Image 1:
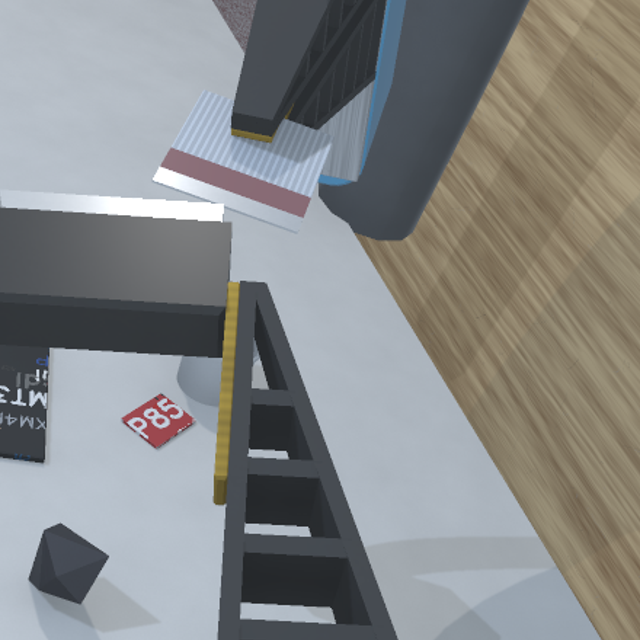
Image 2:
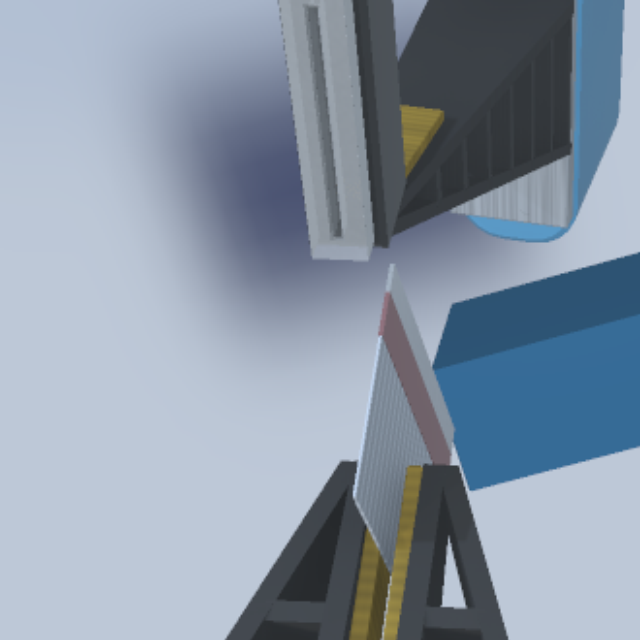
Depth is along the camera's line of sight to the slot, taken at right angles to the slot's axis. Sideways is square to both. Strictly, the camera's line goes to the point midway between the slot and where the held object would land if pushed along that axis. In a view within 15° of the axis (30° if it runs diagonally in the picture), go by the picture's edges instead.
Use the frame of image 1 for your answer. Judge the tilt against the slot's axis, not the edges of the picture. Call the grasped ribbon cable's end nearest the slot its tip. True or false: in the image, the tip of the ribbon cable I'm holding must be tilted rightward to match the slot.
True

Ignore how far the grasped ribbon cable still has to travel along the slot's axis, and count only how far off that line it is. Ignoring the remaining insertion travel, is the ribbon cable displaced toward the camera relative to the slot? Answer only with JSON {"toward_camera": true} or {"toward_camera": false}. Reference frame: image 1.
{"toward_camera": false}

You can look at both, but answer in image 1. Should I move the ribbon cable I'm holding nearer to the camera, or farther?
I should move it nearer.

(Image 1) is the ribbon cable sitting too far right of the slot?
yes
